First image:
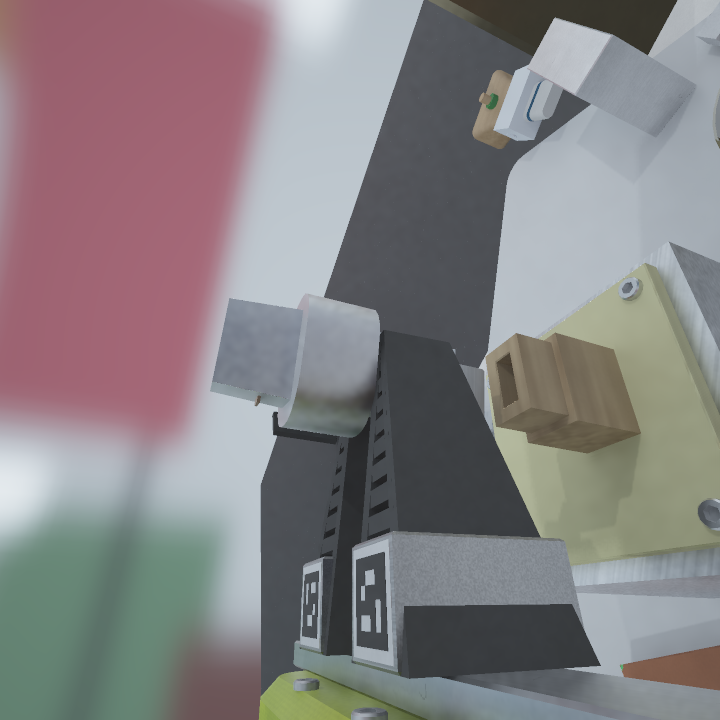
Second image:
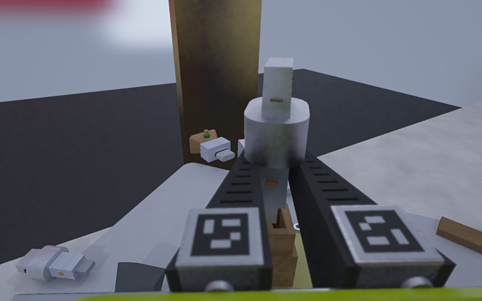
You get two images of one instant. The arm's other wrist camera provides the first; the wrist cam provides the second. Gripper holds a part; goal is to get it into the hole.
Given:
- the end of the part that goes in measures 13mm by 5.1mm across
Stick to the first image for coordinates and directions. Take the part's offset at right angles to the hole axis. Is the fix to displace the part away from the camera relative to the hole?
No
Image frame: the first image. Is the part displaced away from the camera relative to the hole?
Yes
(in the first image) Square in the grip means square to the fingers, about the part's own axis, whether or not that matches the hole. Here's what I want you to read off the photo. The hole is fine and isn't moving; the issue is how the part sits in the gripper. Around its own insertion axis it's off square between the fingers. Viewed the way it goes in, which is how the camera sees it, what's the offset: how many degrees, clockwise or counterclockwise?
10.8 degrees clockwise
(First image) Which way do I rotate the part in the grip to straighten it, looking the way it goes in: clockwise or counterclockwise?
counterclockwise
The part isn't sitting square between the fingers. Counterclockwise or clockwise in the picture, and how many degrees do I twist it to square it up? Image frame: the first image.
Counterclockwise, 10.8°
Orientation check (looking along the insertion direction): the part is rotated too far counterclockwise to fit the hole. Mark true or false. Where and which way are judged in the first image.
False
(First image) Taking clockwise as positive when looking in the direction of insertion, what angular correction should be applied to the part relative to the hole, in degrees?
-11.4°
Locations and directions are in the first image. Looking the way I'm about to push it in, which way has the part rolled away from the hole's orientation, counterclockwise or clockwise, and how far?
Clockwise, 11.4°.
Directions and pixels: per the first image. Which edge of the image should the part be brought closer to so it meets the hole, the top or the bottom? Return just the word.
top
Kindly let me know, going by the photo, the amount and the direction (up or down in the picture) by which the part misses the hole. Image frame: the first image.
Down, 5.7 mm
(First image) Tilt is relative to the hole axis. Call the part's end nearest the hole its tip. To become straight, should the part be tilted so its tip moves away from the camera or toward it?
It should be tilted so its tip moves away from the camera.
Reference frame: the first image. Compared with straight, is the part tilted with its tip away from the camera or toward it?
It's tilted with its tip toward the camera.
